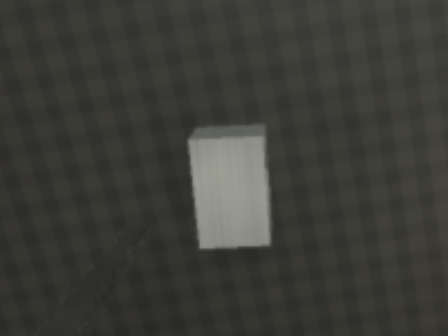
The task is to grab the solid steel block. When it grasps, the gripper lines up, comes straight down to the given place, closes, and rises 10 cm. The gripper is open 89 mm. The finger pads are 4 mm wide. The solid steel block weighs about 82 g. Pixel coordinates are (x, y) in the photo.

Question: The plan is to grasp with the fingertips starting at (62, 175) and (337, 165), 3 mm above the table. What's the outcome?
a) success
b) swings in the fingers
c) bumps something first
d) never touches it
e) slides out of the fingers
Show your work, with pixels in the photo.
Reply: Way in: clear.
The fingers overlap it by 10 mm from their tips.
Width at the pads: 21 mm
Once gripped, the pads press on it about 5° from head-on.
Weight: about 82 g
Center of mass: (232, 185), 4 mm horizontally from the middle of where it's gripped
The pads can hold that.
Answer: a
